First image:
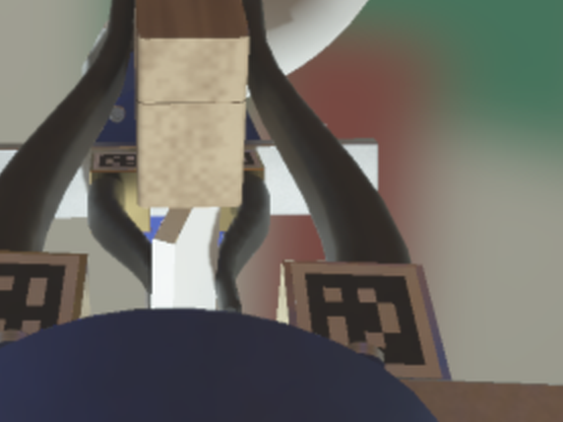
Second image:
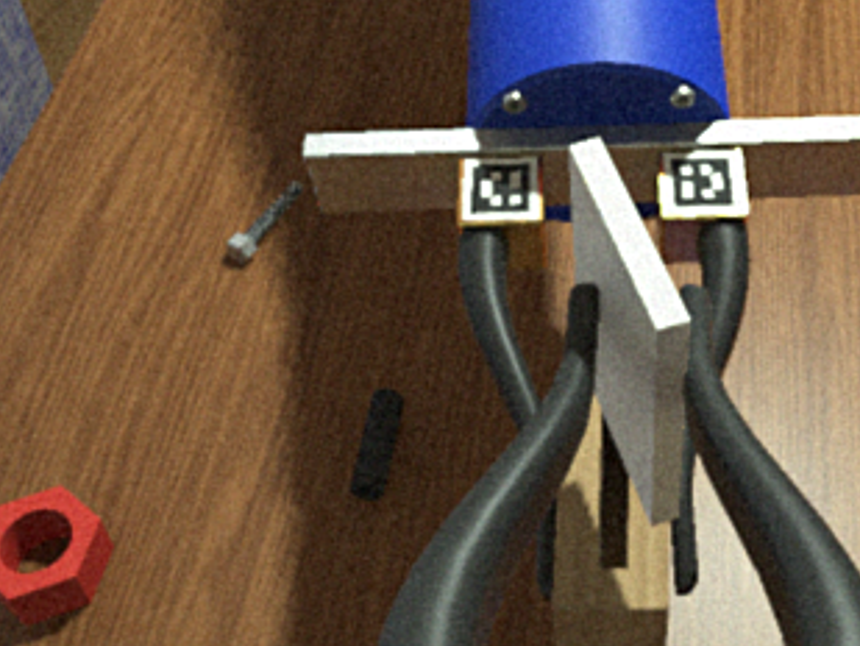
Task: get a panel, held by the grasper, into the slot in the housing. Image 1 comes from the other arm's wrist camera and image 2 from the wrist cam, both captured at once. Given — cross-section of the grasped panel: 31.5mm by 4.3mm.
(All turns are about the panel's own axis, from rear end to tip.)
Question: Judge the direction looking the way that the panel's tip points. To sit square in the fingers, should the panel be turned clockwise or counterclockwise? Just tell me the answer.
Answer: Clockwise
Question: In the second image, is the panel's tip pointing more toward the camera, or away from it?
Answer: Away
